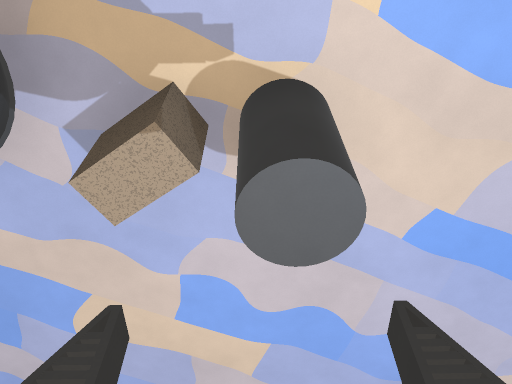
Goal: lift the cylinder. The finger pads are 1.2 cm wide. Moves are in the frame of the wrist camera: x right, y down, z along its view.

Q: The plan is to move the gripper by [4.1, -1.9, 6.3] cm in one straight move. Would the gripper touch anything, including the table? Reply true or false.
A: false

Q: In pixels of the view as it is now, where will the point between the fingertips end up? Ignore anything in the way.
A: [359, 228]

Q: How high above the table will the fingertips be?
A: 12.5 cm
